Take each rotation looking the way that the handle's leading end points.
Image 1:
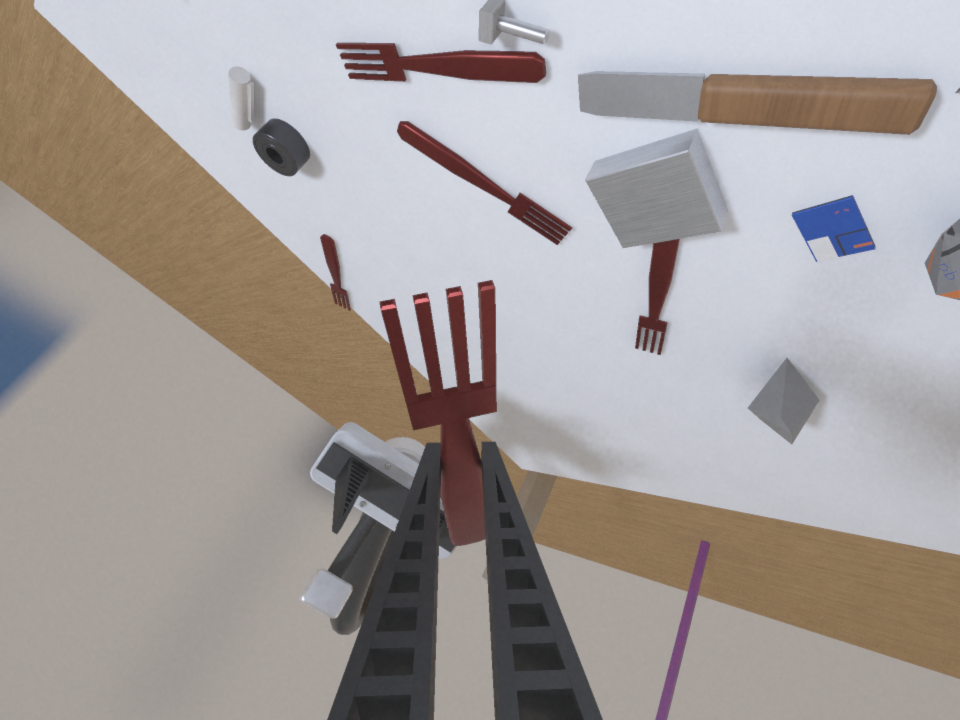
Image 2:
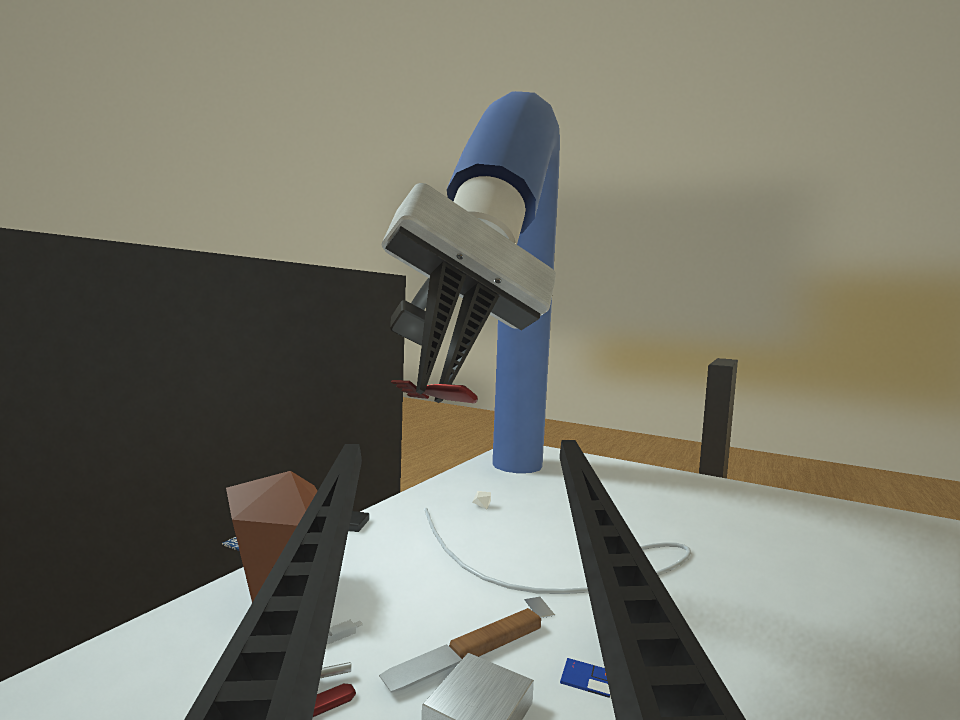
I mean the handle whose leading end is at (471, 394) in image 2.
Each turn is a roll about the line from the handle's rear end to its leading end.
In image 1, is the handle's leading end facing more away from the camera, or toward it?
Away

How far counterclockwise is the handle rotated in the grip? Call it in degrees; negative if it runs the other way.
+12
